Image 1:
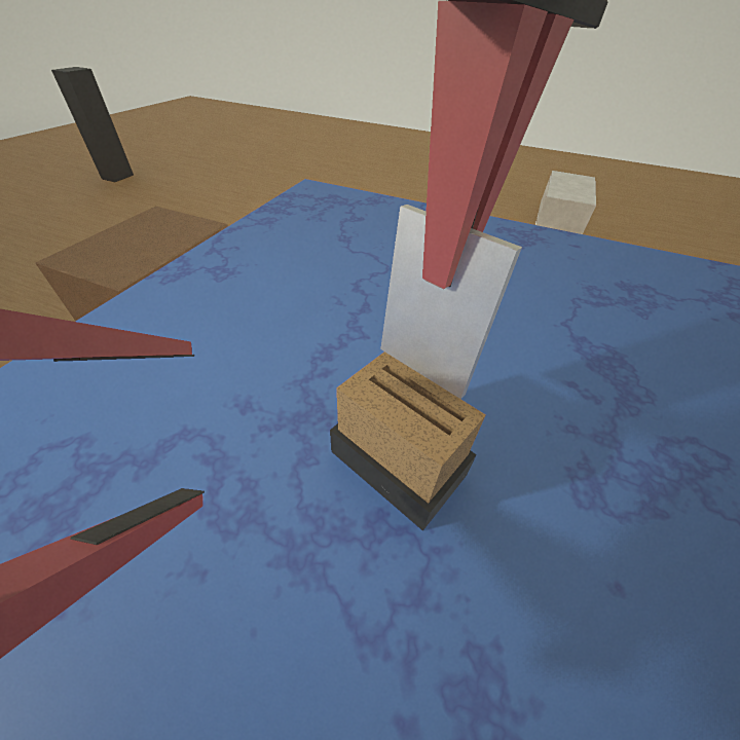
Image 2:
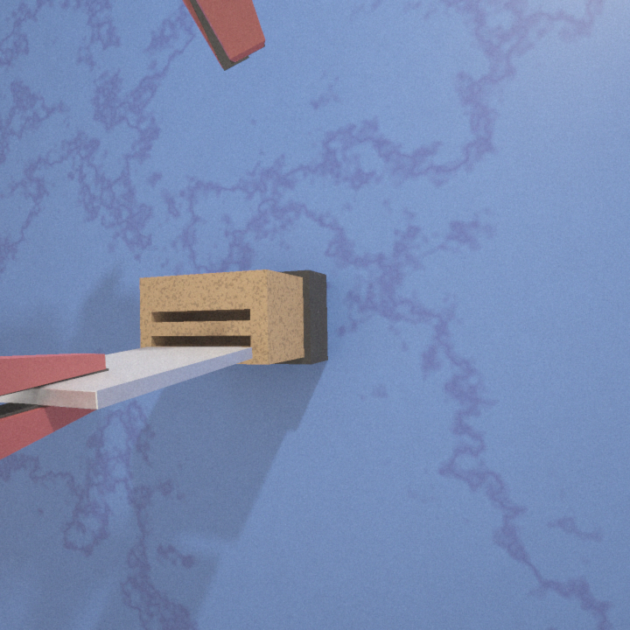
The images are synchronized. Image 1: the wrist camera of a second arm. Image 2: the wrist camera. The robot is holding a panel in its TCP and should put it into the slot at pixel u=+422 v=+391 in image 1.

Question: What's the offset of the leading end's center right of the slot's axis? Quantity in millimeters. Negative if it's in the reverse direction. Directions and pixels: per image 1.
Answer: -2.6

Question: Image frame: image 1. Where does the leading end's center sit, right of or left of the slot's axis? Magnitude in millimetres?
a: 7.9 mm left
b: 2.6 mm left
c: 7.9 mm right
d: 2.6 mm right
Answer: b

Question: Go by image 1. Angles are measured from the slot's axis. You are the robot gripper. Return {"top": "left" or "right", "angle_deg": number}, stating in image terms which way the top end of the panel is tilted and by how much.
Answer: {"top": "right", "angle_deg": 2}

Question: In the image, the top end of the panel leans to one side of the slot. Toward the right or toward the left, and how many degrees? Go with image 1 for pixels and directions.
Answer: Toward the right, 2°

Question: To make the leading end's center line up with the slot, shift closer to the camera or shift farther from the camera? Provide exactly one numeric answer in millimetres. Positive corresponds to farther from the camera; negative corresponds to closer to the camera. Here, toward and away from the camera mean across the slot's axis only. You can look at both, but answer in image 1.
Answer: -5.4

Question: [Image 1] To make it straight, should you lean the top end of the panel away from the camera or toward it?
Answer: toward

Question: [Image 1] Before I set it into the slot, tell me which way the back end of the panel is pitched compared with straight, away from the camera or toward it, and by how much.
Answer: Away from the camera by 4°
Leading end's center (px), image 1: [420, 370]
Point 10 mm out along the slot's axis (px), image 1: [425, 376]
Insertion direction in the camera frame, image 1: [-0.04, 0.69, 0.72]
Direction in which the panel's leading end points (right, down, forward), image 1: [-0.08, 0.73, 0.68]
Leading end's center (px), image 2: [197, 352]
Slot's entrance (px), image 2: [198, 341]
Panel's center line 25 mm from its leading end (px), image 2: [148, 364]
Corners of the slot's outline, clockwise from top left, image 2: [151, 336], [250, 335], [250, 347], [151, 346]
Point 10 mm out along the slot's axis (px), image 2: [181, 342]
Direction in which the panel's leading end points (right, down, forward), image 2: [0.35, -0.07, 0.93]
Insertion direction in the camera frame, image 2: [0.36, 0.01, 0.93]
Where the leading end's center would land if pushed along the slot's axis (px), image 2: [209, 350]
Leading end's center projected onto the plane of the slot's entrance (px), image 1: [418, 381]

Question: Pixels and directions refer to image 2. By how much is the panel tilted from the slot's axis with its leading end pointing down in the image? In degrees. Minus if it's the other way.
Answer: -4
